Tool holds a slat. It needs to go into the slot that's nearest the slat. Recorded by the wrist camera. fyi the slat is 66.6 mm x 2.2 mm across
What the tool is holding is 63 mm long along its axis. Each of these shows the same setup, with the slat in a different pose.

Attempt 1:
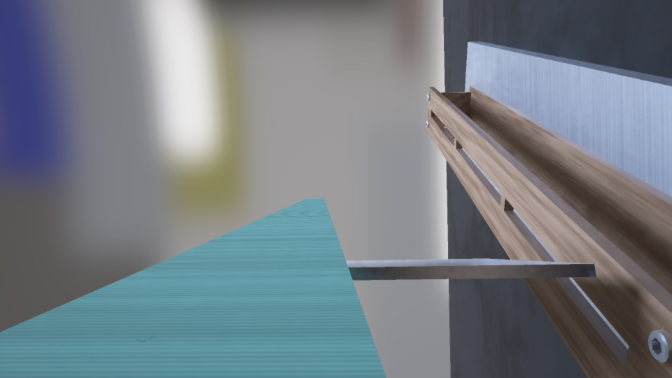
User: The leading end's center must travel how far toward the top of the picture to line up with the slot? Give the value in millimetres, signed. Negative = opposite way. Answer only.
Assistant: 1
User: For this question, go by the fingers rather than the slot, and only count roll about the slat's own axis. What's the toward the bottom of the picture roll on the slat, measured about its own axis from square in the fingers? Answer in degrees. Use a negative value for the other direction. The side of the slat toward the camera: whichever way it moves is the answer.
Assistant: -28
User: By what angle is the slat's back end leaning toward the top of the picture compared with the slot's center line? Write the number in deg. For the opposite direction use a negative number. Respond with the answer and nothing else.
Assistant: 0
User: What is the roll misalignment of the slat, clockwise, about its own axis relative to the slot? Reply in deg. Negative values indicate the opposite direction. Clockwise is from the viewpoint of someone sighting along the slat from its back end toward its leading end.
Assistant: -28
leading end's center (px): x=525, y=265
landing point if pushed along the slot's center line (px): x=552, y=264

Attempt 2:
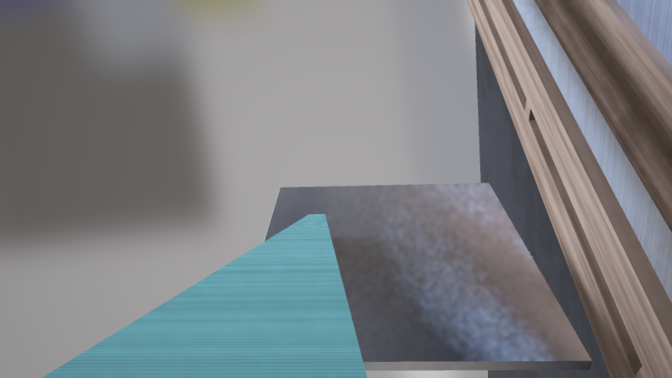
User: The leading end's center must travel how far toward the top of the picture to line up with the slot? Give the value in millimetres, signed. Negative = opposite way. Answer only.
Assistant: 7
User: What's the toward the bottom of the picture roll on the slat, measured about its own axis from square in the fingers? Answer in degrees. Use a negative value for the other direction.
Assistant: 7
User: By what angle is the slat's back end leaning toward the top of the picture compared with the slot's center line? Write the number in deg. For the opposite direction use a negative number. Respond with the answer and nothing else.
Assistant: 5
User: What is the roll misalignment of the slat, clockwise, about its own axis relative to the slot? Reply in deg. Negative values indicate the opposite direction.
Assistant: -20
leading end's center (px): x=526, y=251
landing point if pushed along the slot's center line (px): x=567, y=247

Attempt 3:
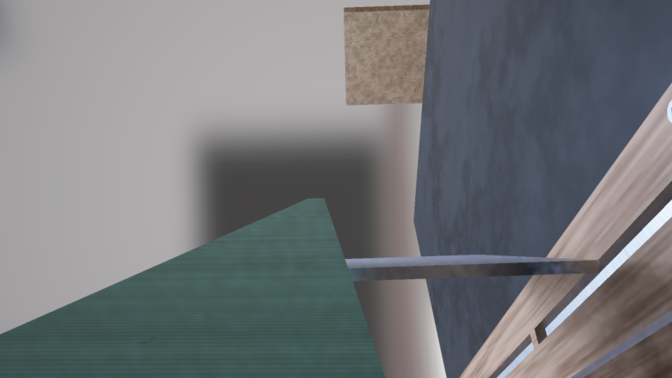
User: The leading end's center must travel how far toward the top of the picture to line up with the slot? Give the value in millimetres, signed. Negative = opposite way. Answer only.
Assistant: -5
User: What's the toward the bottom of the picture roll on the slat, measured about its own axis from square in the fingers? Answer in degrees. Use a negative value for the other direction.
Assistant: -28
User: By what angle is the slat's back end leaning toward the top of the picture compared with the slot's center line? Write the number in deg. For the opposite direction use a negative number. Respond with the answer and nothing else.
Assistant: -1
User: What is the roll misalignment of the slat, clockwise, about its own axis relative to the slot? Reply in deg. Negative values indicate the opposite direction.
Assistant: 28
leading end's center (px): x=521, y=261
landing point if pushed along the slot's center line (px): x=556, y=260

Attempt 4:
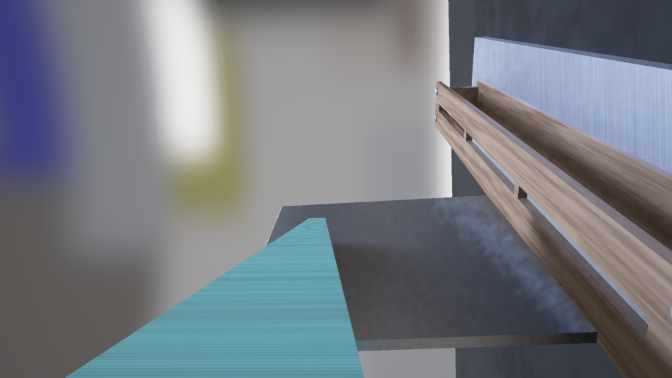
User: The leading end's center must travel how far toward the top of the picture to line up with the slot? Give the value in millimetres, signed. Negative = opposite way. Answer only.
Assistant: 1
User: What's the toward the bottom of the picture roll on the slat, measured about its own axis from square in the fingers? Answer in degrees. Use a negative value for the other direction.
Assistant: -1
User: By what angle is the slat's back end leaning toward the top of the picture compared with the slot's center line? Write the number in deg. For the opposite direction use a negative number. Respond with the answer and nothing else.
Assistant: -2
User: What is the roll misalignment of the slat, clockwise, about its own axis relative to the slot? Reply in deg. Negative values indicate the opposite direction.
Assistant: -1
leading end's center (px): x=526, y=247
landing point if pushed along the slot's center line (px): x=578, y=246

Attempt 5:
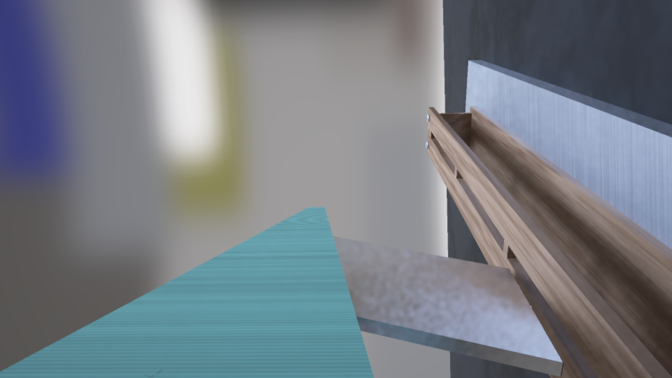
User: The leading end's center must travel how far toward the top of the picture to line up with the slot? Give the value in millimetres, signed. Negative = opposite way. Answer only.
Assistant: -4
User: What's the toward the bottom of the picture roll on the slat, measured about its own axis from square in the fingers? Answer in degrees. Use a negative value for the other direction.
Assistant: -18
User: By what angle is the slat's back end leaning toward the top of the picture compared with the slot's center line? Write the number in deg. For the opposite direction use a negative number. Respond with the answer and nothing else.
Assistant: 13
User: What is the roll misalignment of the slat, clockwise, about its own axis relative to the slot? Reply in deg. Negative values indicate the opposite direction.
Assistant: -17
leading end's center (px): x=527, y=305
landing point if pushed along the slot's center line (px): x=565, y=304

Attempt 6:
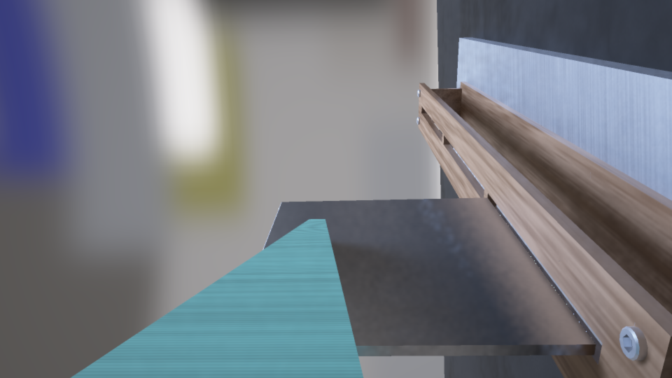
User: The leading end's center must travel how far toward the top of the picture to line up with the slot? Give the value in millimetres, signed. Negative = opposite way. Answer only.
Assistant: 0
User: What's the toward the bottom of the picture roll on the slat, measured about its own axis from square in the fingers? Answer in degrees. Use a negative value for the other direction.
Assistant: 0
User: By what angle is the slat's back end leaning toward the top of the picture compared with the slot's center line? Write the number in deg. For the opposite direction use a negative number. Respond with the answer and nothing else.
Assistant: 0
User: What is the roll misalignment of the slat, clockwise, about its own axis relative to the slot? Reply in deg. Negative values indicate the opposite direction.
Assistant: 0
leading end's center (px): x=526, y=253
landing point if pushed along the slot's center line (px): x=526, y=253

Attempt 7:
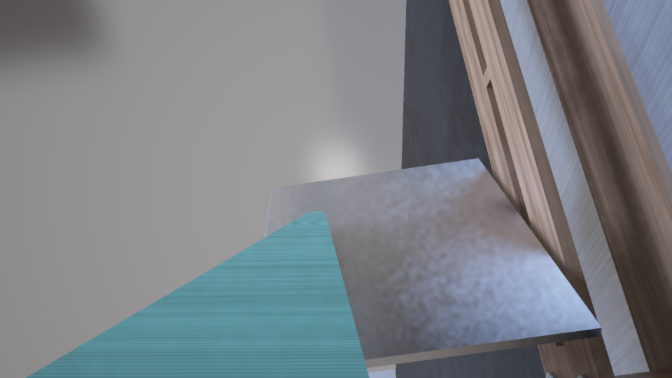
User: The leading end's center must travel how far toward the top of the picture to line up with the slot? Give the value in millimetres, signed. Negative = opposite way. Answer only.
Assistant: 6
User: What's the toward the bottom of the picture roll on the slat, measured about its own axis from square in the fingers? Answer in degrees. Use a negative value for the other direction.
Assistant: 10
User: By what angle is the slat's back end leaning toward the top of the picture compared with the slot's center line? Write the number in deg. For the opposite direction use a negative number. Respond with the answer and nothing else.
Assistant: -1
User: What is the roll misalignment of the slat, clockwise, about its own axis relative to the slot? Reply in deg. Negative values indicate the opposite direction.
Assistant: -40
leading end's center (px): x=524, y=224
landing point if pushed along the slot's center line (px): x=533, y=222
